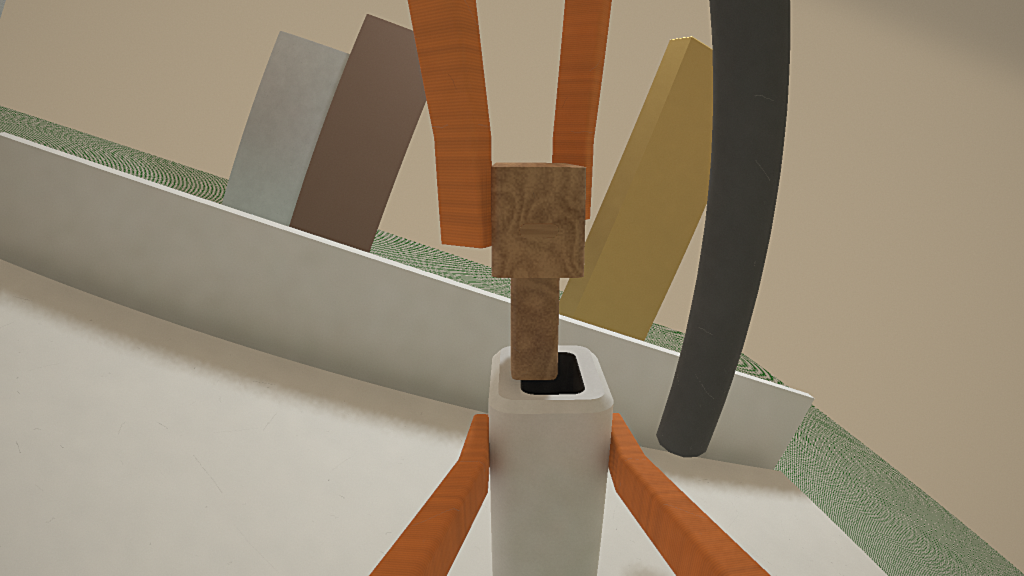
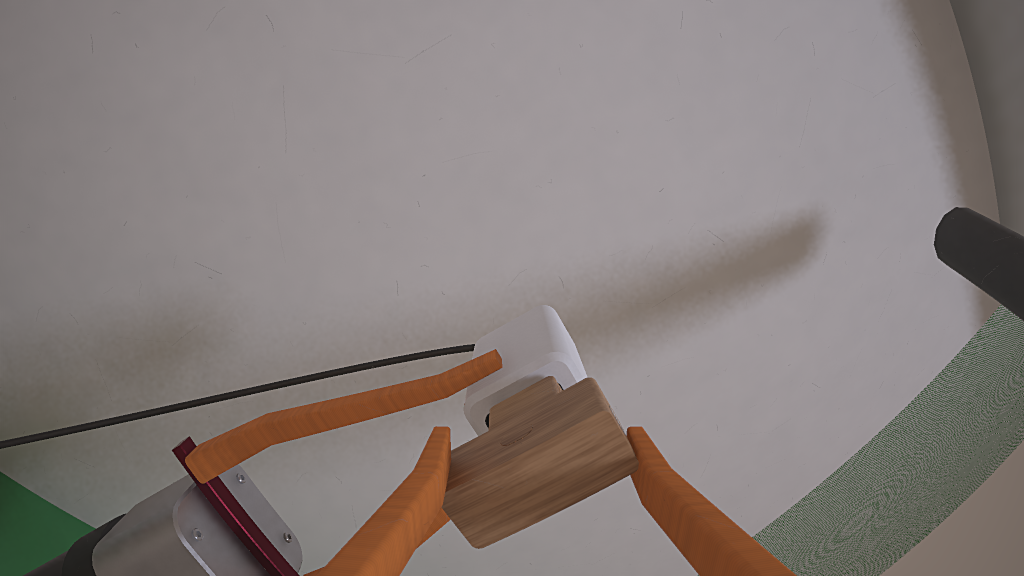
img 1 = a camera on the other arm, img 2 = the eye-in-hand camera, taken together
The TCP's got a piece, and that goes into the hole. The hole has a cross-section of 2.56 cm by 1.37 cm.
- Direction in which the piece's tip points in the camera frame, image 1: [0.00, 0.97, 0.24]
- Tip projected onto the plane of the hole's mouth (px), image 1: [532, 368]
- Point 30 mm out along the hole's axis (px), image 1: [552, 248]
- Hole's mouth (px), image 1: [550, 371]
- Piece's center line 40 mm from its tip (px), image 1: [533, 196]
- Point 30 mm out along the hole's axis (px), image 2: [534, 463]
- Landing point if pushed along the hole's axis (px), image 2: [528, 402]
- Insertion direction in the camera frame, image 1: [0.00, 0.97, 0.25]
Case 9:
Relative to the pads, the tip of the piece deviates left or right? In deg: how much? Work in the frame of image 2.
Left, 1 degree
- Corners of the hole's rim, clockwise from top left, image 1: [521, 352], [573, 352], [584, 393], [522, 394]
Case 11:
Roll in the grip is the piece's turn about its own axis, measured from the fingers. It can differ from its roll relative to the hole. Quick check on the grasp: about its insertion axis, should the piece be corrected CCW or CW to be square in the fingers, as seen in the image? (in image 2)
CW
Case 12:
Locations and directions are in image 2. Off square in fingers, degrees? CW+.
-31°
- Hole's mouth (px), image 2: [529, 416]
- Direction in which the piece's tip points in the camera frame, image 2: [-0.02, -0.20, 0.98]
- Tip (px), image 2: [528, 404]
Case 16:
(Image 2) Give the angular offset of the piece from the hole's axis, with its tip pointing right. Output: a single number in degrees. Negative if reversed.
-1
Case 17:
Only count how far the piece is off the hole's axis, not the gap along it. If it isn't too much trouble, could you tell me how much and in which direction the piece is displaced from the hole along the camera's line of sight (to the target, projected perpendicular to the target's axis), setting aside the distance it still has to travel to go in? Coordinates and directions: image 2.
5 mm toward the camera
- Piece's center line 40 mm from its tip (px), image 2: [536, 469]
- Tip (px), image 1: [532, 362]
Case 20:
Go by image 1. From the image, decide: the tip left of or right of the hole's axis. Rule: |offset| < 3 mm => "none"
Left
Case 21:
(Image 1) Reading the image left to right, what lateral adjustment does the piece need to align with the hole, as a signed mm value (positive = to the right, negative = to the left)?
+4 mm
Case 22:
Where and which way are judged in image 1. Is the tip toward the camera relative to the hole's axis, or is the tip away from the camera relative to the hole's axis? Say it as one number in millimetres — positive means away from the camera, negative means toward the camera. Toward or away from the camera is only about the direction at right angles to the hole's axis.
2
